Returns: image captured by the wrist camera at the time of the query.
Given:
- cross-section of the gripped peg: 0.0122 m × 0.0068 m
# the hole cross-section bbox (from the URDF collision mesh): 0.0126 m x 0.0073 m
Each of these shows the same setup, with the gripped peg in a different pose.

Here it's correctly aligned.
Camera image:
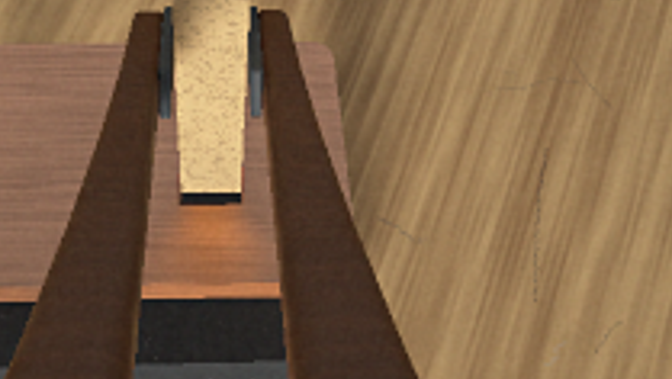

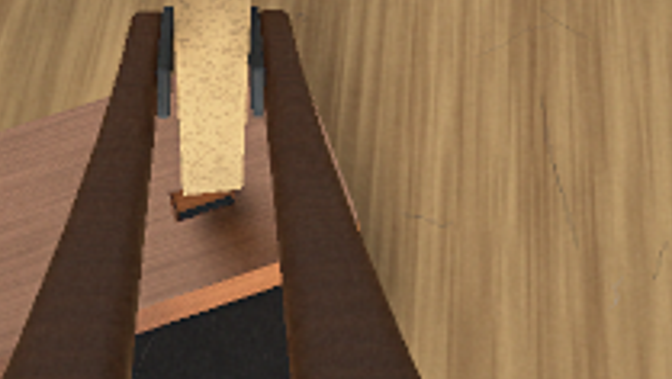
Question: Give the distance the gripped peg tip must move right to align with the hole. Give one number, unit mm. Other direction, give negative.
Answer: -3.1
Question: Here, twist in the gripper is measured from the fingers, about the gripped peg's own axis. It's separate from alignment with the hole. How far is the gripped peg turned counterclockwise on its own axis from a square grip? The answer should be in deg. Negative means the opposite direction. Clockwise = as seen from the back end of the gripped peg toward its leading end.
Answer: 5
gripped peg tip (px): (210, 176)
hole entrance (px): (202, 196)
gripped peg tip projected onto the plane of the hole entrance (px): (216, 192)
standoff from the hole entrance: 5.4 mm

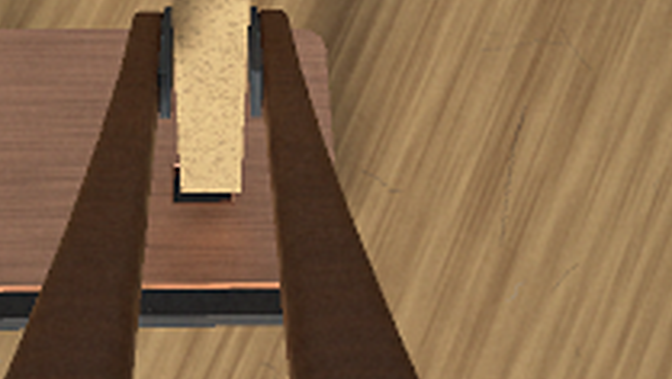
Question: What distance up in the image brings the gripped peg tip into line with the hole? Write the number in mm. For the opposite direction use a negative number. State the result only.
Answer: 1.1
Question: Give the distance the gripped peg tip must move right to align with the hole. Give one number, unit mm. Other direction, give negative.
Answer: -1.5
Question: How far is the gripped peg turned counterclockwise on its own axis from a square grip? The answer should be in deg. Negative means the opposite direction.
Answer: -1
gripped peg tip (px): (210, 176)
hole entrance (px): (202, 183)
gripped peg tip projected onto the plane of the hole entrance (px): (209, 189)
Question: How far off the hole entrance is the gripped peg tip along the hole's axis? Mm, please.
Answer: Hard to tell when looking along the axis: roughly 5 to 27 mm. A side view would settle it.
